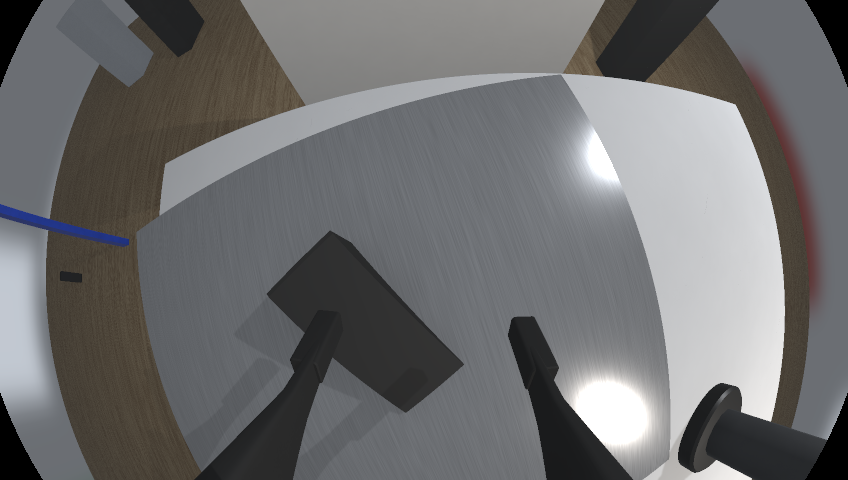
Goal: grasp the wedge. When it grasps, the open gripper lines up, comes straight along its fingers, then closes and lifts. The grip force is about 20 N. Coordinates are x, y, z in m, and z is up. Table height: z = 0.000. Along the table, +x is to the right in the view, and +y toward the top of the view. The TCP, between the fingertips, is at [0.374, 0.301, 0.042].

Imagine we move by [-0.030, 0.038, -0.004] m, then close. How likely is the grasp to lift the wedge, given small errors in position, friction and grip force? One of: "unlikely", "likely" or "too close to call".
unlikely

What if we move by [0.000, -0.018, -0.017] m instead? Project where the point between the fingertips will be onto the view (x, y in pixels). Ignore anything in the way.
[425, 358]

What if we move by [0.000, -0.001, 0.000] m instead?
[425, 328]

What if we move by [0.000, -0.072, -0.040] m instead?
[425, 433]

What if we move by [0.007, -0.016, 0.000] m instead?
[441, 364]

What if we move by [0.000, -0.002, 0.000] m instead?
[425, 332]

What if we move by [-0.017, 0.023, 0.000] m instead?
[384, 269]
